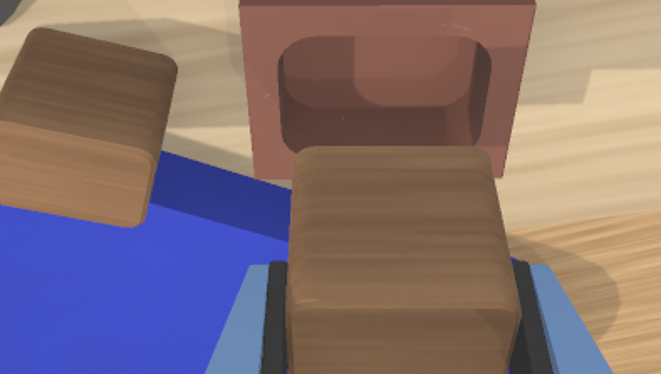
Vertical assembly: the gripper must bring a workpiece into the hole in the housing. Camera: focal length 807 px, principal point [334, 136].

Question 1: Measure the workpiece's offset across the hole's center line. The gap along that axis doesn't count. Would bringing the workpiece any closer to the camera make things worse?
No
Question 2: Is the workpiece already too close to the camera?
No
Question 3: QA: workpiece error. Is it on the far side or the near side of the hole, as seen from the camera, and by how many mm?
Far side, 1 mm
